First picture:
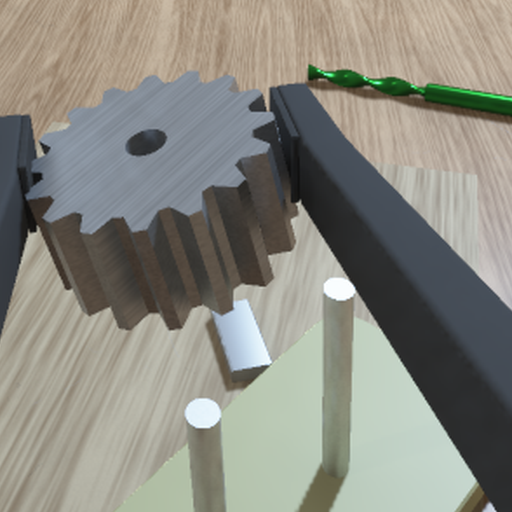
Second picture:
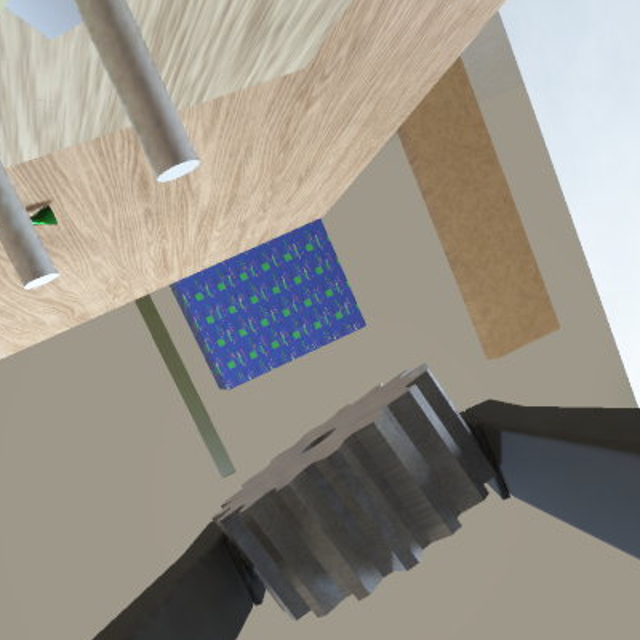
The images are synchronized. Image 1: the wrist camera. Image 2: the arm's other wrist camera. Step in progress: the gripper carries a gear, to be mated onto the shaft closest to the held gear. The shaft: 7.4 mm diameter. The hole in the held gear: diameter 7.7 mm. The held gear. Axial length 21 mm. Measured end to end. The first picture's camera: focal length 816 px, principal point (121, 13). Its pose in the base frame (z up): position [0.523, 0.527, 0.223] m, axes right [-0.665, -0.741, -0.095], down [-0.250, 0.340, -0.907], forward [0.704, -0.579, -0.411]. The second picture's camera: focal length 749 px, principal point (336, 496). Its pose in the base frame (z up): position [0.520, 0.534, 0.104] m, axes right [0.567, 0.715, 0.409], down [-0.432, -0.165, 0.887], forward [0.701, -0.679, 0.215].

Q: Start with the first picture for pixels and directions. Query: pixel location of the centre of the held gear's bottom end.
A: (176, 233)

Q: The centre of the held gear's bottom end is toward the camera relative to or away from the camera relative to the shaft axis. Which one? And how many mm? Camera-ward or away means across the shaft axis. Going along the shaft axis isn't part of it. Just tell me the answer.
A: Toward, 1.3 mm

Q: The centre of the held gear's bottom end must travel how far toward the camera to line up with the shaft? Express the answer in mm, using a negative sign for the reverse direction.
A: -1.3

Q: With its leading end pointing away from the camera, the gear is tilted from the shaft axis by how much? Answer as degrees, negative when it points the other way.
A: 1.1

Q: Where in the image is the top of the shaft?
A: (202, 413)

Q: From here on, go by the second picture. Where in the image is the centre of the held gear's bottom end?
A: (318, 440)

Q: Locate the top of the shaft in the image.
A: (178, 171)

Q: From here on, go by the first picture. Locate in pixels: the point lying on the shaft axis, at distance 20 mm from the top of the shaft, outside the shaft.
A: (197, 343)

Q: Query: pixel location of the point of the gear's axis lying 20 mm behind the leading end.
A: (147, 146)

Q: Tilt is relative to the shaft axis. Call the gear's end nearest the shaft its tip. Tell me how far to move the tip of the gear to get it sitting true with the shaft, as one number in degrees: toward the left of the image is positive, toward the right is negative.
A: 11.2°

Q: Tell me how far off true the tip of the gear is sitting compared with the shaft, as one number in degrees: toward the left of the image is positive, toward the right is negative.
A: -11.2°

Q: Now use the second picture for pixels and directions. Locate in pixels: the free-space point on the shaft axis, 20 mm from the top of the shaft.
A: (233, 288)

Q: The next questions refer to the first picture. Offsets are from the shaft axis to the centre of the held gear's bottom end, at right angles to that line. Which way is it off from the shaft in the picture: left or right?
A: Left

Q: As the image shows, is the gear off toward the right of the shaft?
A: No

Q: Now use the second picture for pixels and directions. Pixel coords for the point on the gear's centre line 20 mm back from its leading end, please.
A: (383, 531)

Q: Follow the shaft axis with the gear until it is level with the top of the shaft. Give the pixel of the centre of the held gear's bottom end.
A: (190, 163)

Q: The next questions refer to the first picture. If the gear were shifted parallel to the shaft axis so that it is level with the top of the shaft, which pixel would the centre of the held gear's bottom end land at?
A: (192, 418)

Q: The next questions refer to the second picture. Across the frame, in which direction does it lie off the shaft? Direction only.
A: right
